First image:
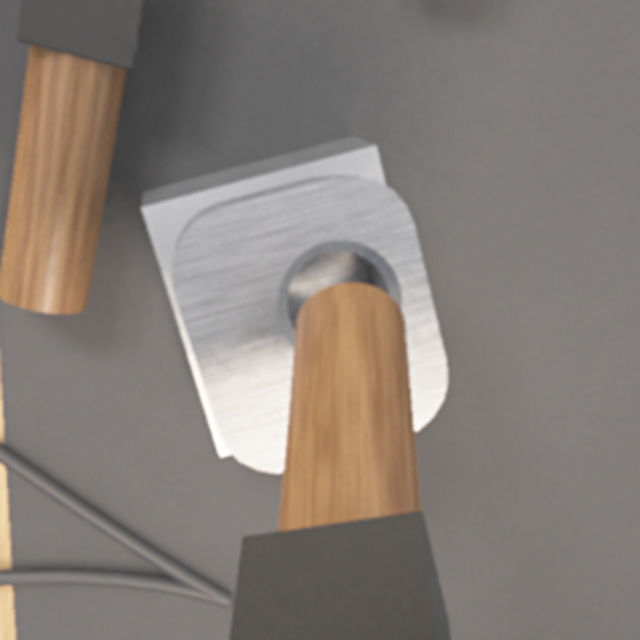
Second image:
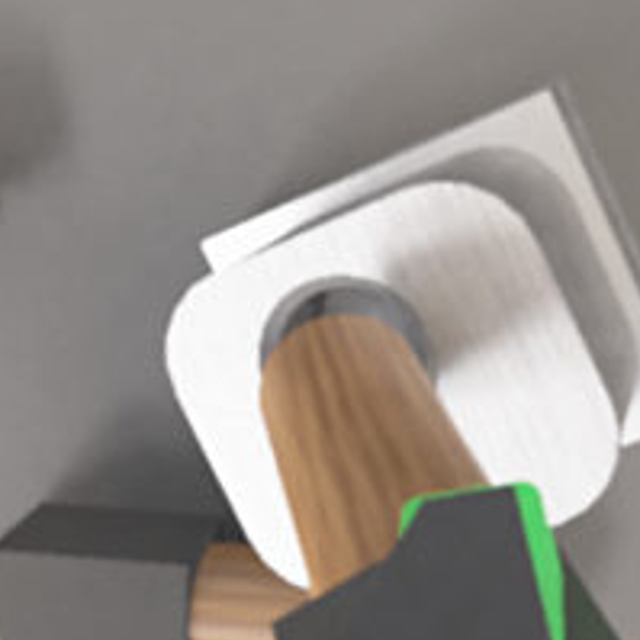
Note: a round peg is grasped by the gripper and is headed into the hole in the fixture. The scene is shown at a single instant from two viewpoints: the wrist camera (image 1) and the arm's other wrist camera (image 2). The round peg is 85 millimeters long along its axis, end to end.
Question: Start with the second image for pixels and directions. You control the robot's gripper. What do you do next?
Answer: Swing the round peg's rear end 26.9° to the left and 4.6° toward the top of the picture, pivoting on its tip. Shift the round peg 2.6 mm to the left. Then push it straight in.
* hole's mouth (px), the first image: x=340, y=304
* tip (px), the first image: x=350, y=329
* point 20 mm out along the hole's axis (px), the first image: x=361, y=322
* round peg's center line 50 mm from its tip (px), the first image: x=350, y=562
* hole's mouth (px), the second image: x=346, y=365
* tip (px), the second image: x=340, y=391
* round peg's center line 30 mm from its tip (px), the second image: x=394, y=515
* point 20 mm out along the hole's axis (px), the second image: x=291, y=421
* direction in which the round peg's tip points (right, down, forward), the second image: [-0.30, -0.29, 0.91]
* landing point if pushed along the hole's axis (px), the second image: x=367, y=363
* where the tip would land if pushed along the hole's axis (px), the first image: x=340, y=318
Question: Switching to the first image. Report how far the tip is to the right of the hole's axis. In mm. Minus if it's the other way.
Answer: 0.0
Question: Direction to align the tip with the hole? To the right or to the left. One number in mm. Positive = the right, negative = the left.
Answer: 0.0
